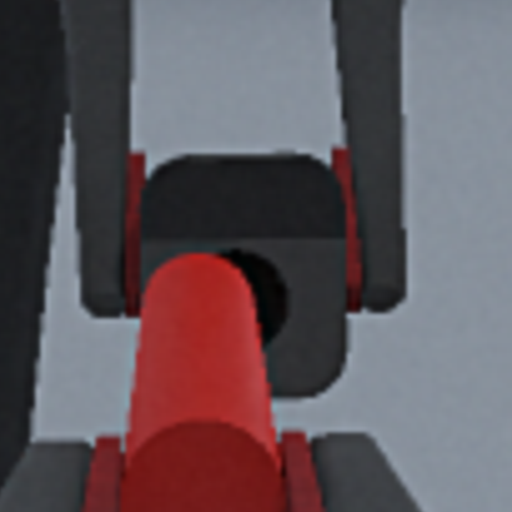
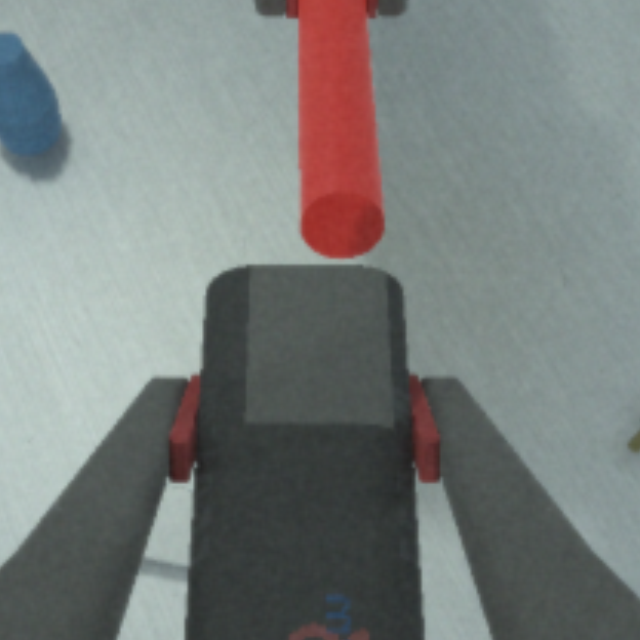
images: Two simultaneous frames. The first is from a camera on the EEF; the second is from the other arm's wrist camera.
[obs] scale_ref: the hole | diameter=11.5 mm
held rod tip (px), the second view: (342, 226)
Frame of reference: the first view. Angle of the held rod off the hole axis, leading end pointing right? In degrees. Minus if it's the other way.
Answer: -1
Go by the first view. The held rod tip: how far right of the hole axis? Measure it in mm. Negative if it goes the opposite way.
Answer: -3.9
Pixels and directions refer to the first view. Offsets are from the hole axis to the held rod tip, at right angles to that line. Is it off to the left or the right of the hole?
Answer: left
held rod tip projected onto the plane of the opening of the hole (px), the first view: (199, 302)
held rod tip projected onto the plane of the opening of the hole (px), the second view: (345, 350)
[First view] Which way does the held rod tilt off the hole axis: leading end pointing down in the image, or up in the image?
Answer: up
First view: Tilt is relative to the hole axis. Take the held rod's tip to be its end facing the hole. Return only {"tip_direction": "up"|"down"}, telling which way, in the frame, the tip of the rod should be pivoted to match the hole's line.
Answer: {"tip_direction": "down"}
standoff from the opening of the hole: 20.1 mm
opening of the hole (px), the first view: (236, 302)
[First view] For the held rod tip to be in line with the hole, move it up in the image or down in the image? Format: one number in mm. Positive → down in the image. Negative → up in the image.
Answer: 0.0
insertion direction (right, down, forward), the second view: [0.00, 0.79, -0.61]
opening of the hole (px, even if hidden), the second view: (312, 351)
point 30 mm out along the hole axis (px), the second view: (311, 171)
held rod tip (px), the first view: (198, 308)
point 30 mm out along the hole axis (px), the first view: (239, 311)
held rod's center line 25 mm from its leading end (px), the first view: (199, 361)
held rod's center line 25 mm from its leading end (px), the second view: (337, 117)
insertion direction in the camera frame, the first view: [-0.03, -0.07, 1.00]
